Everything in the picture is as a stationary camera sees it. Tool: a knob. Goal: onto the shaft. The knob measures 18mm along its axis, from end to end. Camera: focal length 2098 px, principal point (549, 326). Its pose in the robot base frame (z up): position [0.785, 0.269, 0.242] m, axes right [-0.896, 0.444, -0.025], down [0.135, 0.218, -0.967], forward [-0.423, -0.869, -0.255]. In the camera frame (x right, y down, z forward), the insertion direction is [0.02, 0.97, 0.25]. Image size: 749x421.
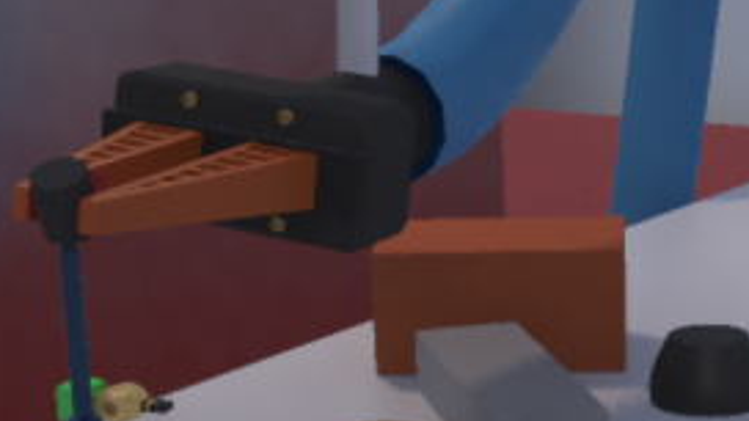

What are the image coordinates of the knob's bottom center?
(73, 228)

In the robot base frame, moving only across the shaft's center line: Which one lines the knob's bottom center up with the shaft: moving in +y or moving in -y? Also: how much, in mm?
Can't tell exactly from this view: somewhere between 3.0 mm -y and 8.0 mm +y. I'd look again from closer, or from another side.

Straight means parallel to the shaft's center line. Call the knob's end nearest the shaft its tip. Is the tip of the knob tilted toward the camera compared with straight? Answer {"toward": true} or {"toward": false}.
{"toward": false}

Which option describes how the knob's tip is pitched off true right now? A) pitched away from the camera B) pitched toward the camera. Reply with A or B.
A

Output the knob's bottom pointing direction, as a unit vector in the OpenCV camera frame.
[0.09, 0.78, 0.62]

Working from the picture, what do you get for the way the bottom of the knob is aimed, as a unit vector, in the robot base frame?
[-0.24, -0.33, -0.91]

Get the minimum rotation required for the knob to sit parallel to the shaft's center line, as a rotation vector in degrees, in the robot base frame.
[19, -14, 0]

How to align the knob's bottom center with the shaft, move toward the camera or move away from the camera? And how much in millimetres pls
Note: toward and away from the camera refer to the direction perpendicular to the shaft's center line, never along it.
Can't tell exactly from this view: somewhere between 14.0 mm toward and 1.0 mm away. I'd look again from closer, or from another side.

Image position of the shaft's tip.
(68, 244)

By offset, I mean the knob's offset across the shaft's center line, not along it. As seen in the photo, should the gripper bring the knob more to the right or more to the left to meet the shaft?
It should bring it more to the left.

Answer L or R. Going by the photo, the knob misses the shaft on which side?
R

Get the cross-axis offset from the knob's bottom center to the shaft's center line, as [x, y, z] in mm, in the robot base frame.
[2.2, 2.2, 0.0]

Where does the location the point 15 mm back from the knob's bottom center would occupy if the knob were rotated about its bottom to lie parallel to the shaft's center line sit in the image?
(68, 174)

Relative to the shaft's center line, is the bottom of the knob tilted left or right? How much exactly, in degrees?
right, 8.9°

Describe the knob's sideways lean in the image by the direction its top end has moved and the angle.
Left, 8.9°

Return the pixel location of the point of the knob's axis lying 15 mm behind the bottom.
(60, 183)

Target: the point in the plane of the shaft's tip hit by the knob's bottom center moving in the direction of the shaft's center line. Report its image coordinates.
(74, 242)

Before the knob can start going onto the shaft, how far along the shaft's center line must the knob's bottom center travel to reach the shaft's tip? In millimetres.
4.0 mm
